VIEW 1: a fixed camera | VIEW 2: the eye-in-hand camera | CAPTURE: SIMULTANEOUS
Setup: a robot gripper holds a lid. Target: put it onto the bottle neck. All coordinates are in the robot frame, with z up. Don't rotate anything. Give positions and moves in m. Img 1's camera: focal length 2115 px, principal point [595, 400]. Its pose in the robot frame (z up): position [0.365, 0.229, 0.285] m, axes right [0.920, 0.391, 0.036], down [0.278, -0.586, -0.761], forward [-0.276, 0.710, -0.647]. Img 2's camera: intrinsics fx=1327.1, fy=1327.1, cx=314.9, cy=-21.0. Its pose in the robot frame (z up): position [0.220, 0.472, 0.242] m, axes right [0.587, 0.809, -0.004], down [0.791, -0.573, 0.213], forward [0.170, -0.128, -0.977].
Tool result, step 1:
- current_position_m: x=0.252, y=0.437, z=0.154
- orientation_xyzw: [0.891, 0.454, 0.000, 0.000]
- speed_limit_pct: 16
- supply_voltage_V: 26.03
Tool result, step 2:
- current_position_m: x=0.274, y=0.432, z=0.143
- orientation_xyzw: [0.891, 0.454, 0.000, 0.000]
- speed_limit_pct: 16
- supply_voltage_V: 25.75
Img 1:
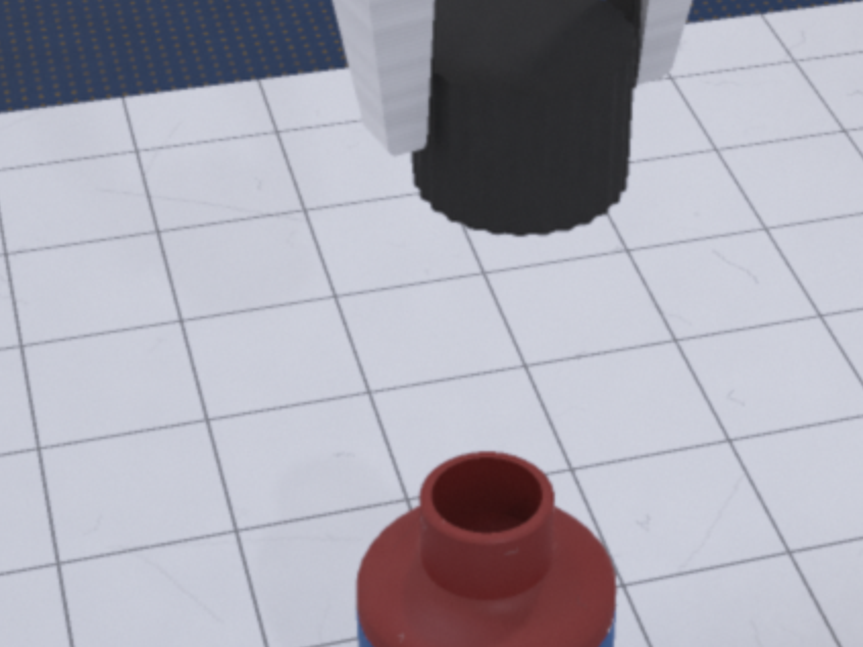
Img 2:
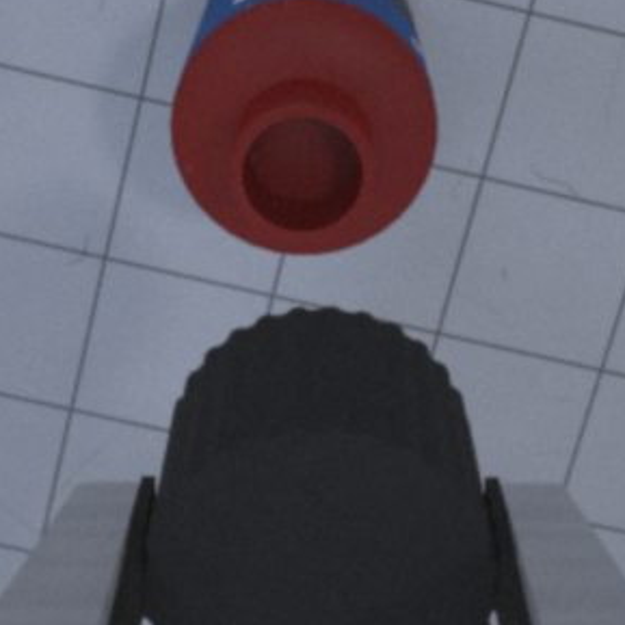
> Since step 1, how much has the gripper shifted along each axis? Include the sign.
x=0.022, y=-0.005, z=-0.011
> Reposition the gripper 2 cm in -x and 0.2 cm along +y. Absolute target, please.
x=0.254, y=0.434, z=0.143
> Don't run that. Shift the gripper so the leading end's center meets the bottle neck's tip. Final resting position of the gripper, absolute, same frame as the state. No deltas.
x=0.269, y=0.432, z=0.085
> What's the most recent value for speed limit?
16%
